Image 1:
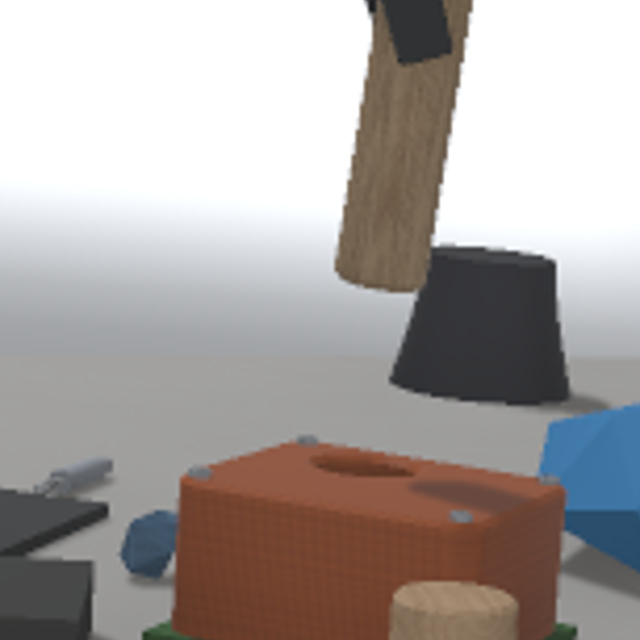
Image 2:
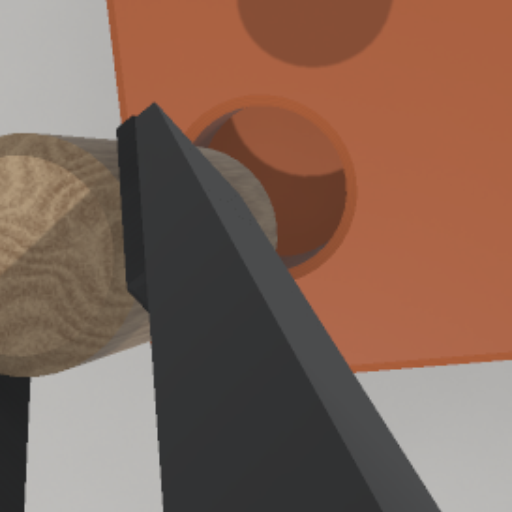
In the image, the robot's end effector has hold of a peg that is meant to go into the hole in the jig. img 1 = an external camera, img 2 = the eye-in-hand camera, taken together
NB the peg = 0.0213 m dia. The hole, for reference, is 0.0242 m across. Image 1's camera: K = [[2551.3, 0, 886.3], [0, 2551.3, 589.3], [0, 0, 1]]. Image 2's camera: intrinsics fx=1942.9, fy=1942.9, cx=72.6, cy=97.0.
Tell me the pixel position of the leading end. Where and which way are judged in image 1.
(378, 285)
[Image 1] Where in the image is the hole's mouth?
(366, 465)
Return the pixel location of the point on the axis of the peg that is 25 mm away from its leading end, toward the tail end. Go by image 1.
(395, 179)
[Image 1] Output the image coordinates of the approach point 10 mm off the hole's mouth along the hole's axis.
(369, 424)
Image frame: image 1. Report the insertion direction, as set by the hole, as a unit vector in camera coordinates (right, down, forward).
[-0.12, 0.97, 0.22]
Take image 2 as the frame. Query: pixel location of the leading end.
(193, 233)
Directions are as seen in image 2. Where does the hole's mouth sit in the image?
(260, 190)
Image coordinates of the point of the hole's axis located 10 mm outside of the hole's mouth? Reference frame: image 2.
(250, 196)
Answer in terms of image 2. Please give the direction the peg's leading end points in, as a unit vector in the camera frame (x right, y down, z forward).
[0.27, 0.04, 0.96]
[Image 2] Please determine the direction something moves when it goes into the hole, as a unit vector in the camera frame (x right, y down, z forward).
[0.23, -0.04, 0.97]
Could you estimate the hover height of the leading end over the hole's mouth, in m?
0.043
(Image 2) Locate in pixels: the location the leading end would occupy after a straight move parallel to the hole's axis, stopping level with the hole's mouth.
(244, 201)
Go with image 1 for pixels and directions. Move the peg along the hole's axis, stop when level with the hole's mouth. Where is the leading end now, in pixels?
(365, 463)
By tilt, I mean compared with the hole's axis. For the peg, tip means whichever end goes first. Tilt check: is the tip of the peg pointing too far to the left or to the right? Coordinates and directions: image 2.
right
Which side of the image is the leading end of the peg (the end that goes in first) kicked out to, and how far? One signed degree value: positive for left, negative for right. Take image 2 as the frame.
-2°
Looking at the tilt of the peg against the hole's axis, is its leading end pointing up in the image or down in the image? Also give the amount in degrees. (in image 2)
5° down
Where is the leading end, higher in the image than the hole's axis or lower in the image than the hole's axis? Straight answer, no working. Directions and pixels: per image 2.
Lower
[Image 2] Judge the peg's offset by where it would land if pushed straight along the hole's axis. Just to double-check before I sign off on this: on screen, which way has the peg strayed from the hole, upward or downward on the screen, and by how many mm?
Downward, 2 mm
